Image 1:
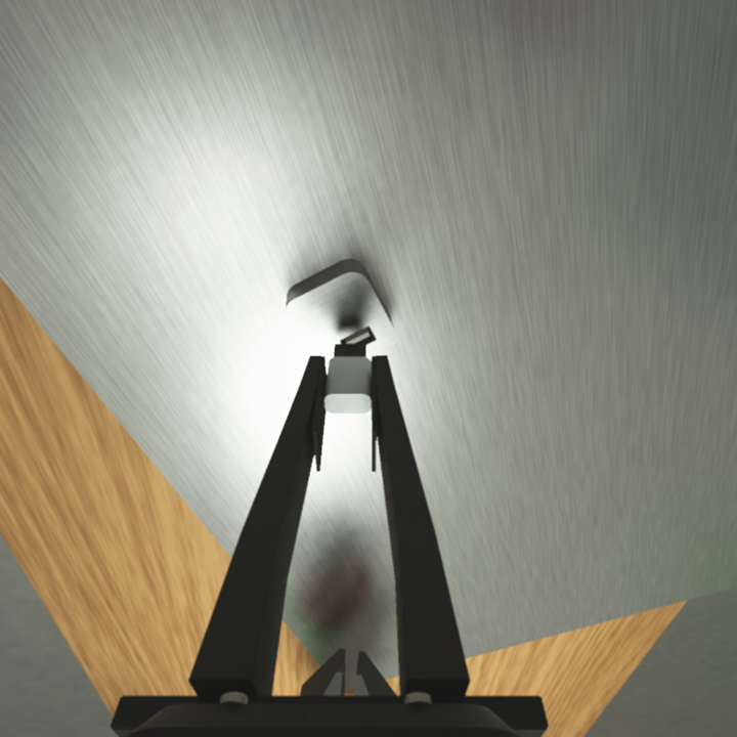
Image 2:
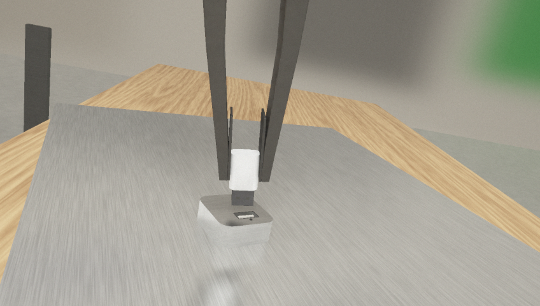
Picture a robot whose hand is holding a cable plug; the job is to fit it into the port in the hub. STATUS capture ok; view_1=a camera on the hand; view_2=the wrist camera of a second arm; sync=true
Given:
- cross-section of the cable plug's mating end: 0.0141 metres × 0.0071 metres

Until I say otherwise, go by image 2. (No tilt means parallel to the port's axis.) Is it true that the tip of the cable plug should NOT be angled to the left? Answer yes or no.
no
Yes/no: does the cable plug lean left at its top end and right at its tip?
yes
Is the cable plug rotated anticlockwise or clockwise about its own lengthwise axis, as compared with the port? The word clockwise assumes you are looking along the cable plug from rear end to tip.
clockwise
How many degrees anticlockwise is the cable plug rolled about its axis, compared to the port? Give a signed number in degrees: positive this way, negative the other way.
-26
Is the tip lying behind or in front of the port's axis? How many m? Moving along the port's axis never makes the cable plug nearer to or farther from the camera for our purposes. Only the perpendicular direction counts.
in front, 0.0003 m
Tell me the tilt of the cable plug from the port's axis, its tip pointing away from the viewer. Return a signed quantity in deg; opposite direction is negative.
4
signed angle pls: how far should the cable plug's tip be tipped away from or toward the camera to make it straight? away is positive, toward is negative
-4°
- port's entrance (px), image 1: (358, 340)
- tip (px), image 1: (350, 349)
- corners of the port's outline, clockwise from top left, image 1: (340, 340), (368, 327), (375, 339), (347, 352)
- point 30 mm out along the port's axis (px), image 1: (365, 378)
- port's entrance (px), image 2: (246, 215)
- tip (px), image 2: (242, 203)
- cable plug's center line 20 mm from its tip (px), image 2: (243, 175)
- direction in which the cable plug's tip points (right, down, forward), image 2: [-0.08, 0.93, 0.37]
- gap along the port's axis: 0.0080 m
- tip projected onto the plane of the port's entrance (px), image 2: (240, 214)
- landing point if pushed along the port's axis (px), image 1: (349, 340)
